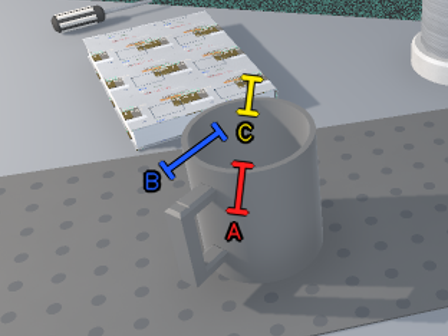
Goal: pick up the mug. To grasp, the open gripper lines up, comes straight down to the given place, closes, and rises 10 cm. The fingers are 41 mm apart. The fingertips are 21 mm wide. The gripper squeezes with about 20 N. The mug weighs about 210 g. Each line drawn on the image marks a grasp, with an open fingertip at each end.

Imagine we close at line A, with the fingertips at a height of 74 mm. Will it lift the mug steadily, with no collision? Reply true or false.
true
